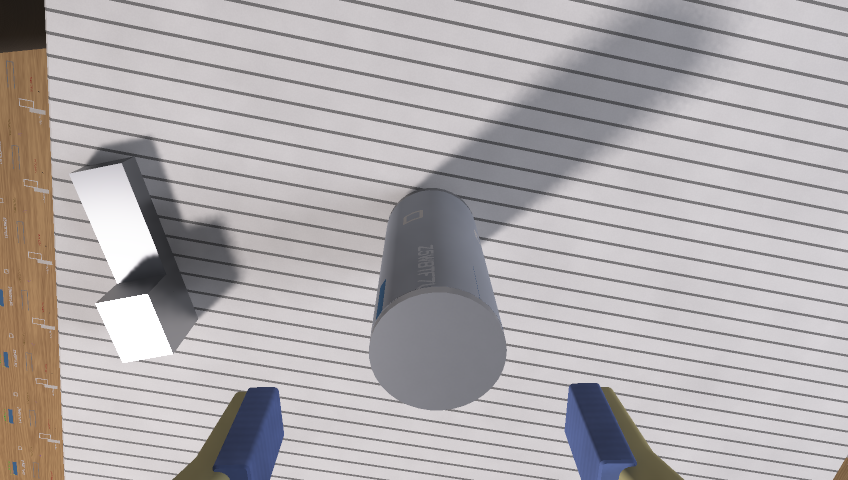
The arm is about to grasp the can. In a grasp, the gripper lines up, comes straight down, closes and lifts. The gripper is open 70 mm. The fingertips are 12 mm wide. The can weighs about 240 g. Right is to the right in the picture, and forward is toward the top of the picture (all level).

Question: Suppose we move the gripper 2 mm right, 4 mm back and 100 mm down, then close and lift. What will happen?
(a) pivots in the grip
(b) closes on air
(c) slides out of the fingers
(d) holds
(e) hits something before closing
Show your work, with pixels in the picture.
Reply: Open fingertips: (342, 262) and (513, 260)
Their height above the table: 107 mm
Way in: clear.
The fingers overlap it by 27 mm from their tips.
They meet a corner or a slope.
That's too steep for friction to hold.
Answer: c
